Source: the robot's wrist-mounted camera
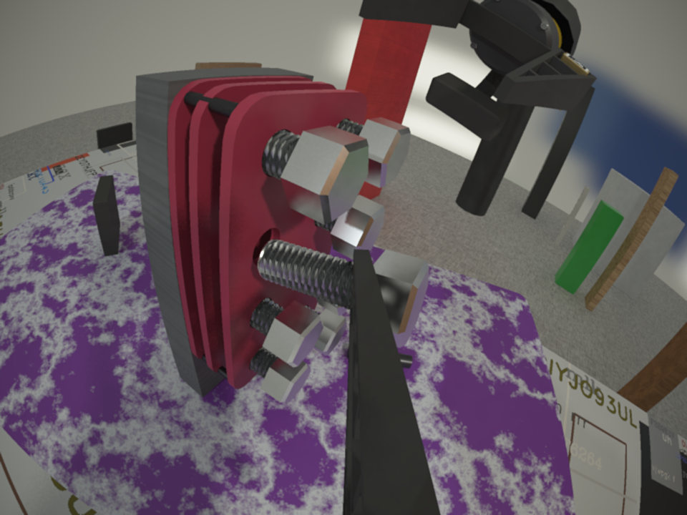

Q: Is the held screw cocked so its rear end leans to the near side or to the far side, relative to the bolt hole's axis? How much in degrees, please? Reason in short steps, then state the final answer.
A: If it were straight, the held screw would be seen about 63° from end-on
It's seen about 55° from end-on
Its rear end leans 63 - 55 = 8° to the near side, so its tip points to the far side
=> near side, 8°
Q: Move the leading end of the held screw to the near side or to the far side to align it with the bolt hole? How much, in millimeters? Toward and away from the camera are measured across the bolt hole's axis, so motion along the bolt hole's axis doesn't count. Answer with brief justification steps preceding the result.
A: Tip at (270, 258), bolt hole at (266, 247)
Gap along the axis ≈ 5.5 mm
Pushed straight in, it lands at (259, 252)
Its miss has a component of 4.0 px to the near side
Scale that way ≈ 1.26 px/mm
Offset = 4.0 / 1.26 = 3.2 mm
=> far side, 3.2 mm
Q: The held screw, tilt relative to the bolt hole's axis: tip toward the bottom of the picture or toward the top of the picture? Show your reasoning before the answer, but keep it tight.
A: Tip at (270, 258)
50 mm back along its center line: (398, 300)
If it were straight, that would be at (389, 327)
The difference has a component of 27.4 px toward the top of the picture
At about 3.11 px/mm, that's 27.4 / 3.11 = 8.8 mm
Its rear end leans asin(8.8 / 50) = 10° that way, so its tip points toward the bottom of the picture
=> down
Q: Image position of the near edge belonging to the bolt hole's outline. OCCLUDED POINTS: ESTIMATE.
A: (257, 241)
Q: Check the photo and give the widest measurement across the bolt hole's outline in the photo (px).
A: 43 px
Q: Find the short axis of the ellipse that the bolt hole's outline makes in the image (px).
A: 20 px
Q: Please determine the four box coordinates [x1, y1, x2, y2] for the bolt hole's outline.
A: [252, 227, 280, 265]
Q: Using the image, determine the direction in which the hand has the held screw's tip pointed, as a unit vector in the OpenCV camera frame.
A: [-0.89, -0.26, 0.38]
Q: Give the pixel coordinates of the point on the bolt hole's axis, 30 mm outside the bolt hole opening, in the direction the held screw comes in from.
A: (331, 284)
